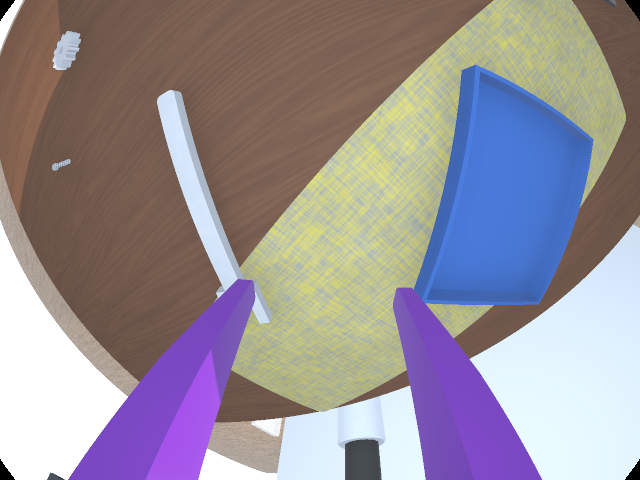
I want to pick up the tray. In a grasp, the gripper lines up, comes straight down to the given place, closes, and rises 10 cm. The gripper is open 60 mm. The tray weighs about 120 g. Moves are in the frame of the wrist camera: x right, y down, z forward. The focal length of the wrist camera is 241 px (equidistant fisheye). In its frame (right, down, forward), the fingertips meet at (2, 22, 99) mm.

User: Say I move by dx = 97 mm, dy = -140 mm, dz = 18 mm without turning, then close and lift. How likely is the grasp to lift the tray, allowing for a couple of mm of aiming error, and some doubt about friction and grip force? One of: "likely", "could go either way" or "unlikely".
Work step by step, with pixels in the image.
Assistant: Open fingertips: (424, 59) and (495, 81)
Their height above the table: 10 mm
Way in: a finger hits the tray at (507, 80).
Answer: unlikely
